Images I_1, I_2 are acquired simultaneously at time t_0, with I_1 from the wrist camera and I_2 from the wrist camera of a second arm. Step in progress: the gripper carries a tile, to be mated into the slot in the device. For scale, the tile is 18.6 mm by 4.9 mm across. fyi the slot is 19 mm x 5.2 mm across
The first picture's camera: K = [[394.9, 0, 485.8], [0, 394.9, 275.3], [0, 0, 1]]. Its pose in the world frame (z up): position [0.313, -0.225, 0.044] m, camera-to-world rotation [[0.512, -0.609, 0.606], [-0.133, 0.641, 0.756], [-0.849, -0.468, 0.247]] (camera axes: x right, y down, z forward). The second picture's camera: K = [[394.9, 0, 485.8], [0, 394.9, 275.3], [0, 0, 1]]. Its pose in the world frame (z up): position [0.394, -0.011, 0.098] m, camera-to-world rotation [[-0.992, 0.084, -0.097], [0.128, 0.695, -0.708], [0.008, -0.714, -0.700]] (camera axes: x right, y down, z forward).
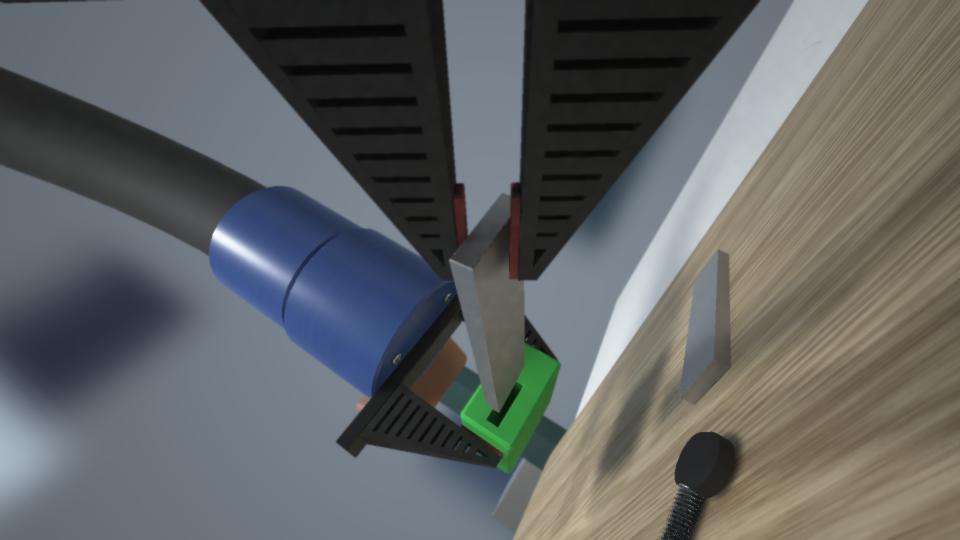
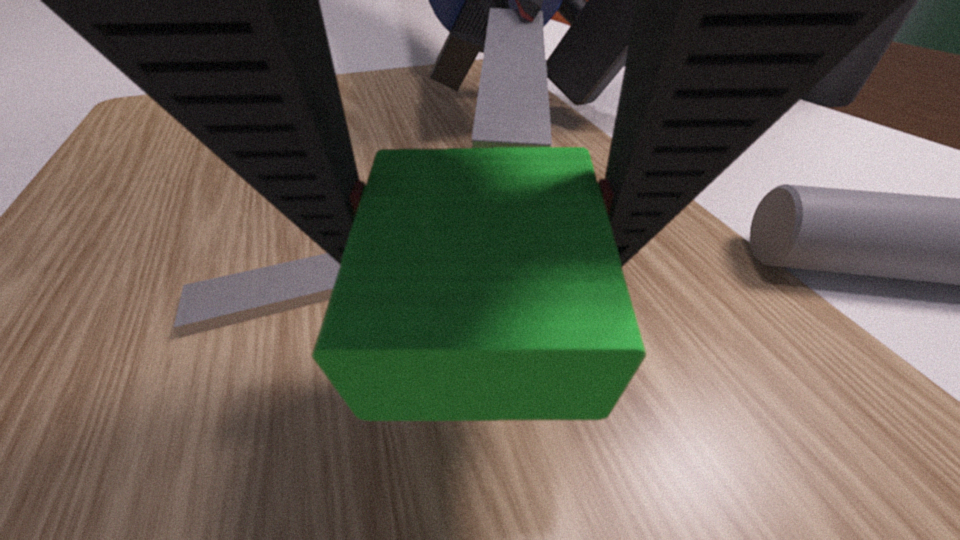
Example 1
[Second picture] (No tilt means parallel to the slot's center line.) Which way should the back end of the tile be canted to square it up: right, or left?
It should be canted left.
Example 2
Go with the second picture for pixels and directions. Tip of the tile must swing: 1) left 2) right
2
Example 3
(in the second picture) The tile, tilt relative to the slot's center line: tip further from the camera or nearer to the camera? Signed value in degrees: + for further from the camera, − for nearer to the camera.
1
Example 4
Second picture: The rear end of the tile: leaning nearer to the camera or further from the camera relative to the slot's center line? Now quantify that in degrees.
1 degree nearer
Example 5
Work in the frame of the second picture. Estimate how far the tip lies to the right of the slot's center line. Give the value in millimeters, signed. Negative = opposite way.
0.0
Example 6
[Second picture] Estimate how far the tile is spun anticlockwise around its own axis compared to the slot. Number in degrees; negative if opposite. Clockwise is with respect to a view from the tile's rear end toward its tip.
2
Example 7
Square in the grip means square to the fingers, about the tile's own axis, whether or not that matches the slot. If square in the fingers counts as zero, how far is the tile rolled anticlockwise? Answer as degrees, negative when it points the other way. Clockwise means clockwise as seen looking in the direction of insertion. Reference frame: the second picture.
-30
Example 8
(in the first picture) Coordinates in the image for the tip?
(506, 385)
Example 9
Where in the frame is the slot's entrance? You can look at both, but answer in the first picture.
(505, 402)
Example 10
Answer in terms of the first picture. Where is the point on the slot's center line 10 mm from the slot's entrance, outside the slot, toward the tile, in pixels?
(506, 392)
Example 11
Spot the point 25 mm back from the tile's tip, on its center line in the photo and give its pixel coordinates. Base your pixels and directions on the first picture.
(502, 356)
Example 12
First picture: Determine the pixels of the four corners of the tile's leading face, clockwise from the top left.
(512, 360), (524, 366), (499, 412), (486, 405)
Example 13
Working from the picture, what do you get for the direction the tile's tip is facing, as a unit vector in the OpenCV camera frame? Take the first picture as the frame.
[0.08, 0.58, 0.81]
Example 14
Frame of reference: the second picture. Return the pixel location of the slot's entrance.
(513, 196)
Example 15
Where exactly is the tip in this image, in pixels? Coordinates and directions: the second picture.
(510, 151)
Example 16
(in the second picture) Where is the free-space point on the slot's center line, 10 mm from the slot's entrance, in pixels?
(511, 167)
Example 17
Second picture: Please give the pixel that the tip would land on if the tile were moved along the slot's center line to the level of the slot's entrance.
(513, 195)
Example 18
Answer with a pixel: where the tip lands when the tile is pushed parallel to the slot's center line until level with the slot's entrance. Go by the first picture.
(505, 402)
